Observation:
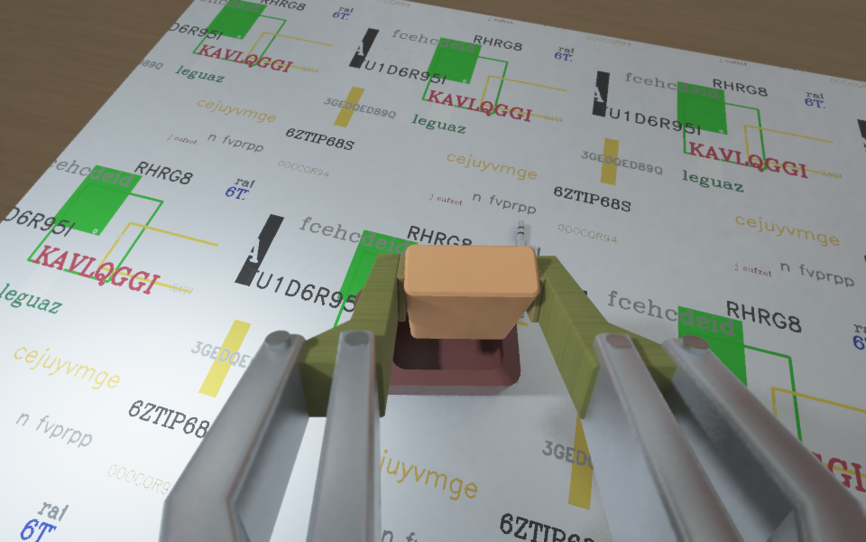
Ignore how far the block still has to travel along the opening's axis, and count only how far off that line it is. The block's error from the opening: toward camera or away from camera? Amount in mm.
Away from camera, 7 mm.

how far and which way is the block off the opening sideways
3 mm right

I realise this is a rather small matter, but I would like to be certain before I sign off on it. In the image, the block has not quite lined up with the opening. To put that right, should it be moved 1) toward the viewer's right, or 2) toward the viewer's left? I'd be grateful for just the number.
2
